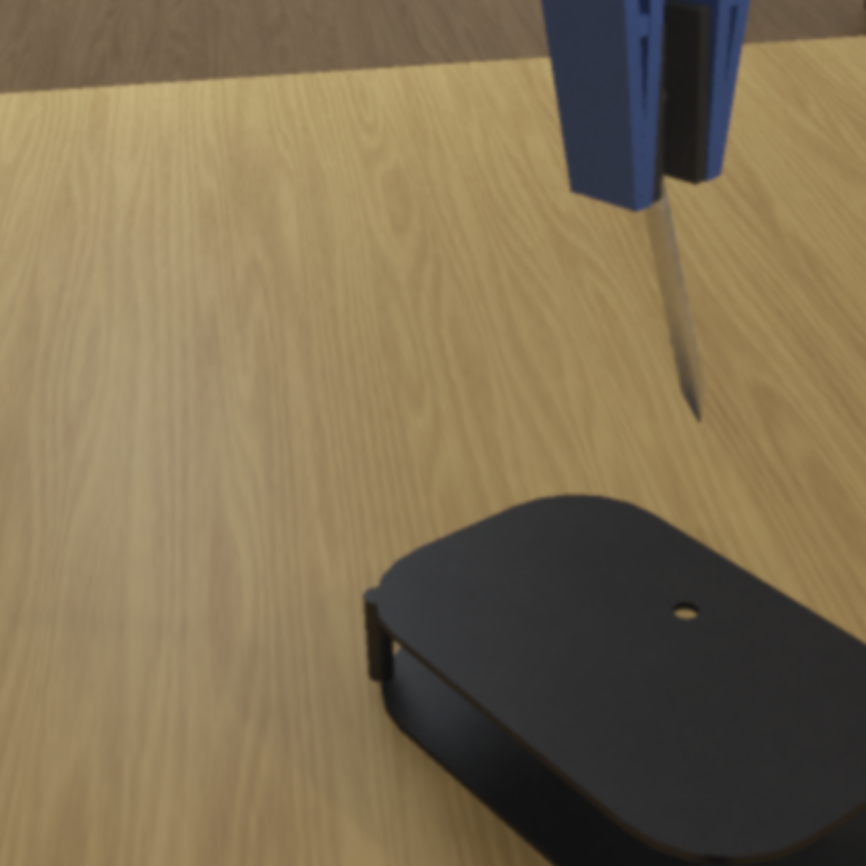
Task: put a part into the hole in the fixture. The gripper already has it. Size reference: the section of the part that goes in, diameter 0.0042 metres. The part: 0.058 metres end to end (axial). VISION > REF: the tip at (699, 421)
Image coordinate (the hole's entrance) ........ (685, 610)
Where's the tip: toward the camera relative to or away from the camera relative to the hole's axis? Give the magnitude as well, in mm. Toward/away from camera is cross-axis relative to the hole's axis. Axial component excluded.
0 mm

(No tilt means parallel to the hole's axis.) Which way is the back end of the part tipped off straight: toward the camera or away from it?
The back end is tipped toward the camera.

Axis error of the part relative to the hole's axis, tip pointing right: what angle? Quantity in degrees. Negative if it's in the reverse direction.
12
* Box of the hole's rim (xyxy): [672, 602, 698, 617]
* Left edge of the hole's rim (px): (672, 609)
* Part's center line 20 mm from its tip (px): (678, 316)
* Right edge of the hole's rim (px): (699, 610)
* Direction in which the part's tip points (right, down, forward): [0.24, 0.84, 0.49]
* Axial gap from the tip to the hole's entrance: 38 mm
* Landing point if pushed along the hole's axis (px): (690, 608)
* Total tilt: 12 degrees
